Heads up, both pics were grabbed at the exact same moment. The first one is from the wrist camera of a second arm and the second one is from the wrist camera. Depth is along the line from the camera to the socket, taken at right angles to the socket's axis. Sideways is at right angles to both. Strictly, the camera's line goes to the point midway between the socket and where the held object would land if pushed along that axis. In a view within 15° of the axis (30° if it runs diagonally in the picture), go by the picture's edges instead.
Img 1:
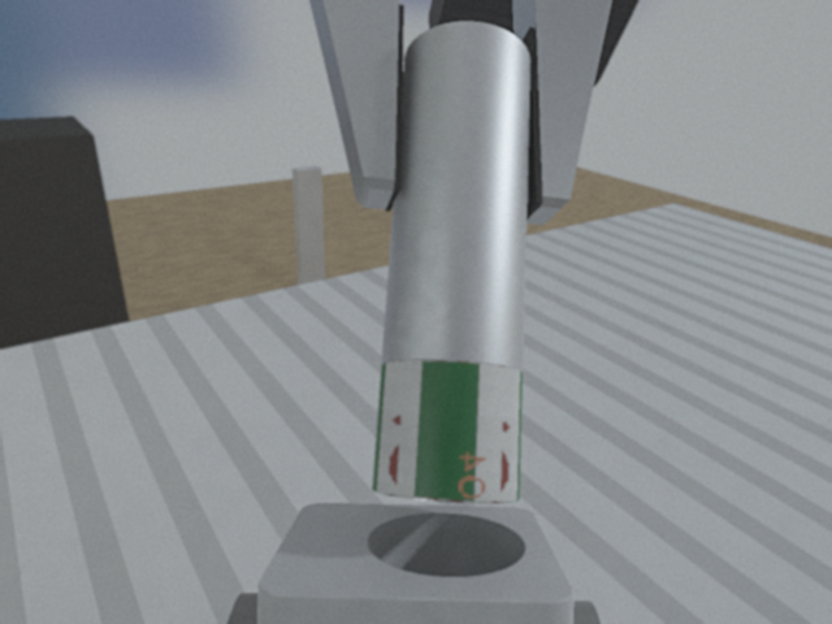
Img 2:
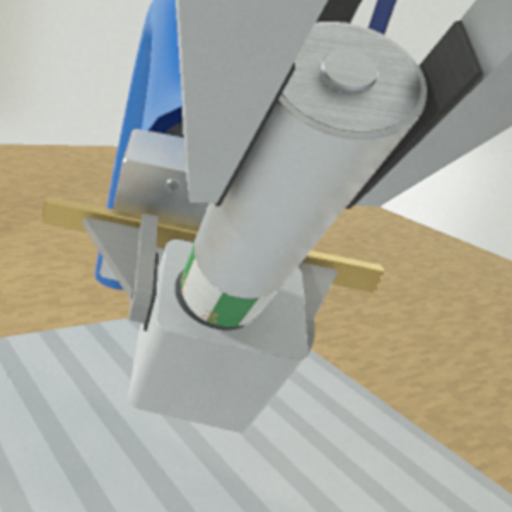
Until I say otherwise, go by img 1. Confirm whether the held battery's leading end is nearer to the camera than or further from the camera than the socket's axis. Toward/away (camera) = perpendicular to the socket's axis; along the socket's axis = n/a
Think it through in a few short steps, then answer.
Img 1: leading end at (445, 496), socket at (445, 540)
Img 2: leading end at (223, 286), socket at (216, 294)
Let g be the gap along the axis, d the offset away from img 1's camera, and s the offset to the right in img 1
s ≈ -0.2 mm
In img 1 it looks 5.9 mm out along the axis: 0.93 g + 0.37 d = 5.9
In img 2 it looks 2.3 mm out along the axis: 0.65 g - 0.74 d - 0.18 s = 2.3
Solving: g = 5.6 mm, d = 1.9 mm
Answer: further
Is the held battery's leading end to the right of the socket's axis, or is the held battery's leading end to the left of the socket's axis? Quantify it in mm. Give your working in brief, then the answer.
Leading end at (445, 496), socket at (445, 540)
Gap along the axis ≈ 5.6 mm
Pushed straight in, it lands at (444, 535)
Its miss has a component of 1.8 px to the left
Scale that way ≈ 7.11 px/mm
Offset = 1.8 / 7.11 = 0.3 mm
Answer: left, 0.3 mm
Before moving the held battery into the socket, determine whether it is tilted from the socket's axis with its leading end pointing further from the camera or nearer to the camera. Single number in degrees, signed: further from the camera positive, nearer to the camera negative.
-14
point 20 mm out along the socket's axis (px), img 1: (449, 397)
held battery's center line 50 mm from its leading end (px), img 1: (461, 172)
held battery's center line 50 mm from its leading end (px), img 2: (293, 165)
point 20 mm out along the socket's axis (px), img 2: (241, 242)
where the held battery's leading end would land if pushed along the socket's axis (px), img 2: (217, 300)
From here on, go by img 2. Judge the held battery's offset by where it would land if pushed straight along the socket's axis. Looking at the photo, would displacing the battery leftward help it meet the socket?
Yes
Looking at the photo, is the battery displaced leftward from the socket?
No
